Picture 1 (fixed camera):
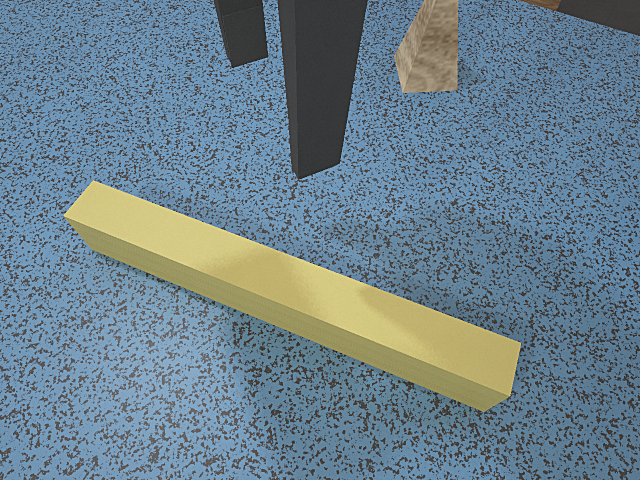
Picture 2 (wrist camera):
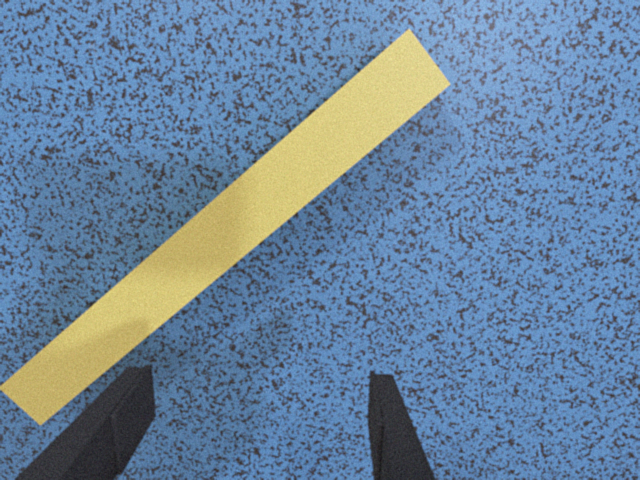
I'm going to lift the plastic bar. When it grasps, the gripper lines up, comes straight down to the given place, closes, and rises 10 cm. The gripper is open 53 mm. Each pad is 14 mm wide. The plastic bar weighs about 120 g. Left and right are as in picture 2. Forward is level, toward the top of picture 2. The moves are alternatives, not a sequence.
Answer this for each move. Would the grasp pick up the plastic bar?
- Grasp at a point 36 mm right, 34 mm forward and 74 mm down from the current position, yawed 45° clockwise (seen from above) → No.
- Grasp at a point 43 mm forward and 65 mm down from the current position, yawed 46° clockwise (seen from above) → Yes.
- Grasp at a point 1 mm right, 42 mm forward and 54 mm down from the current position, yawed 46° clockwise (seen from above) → No.
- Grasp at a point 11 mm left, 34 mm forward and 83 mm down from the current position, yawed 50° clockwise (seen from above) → Yes.
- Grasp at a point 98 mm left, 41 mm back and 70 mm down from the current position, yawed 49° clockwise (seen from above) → Yes.
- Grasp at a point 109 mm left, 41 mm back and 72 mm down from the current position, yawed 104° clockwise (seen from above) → No.
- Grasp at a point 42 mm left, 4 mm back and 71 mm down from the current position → No.
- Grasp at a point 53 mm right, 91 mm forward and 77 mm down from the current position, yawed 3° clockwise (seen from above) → No.
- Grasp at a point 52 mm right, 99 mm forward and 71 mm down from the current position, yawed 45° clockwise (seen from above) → No.
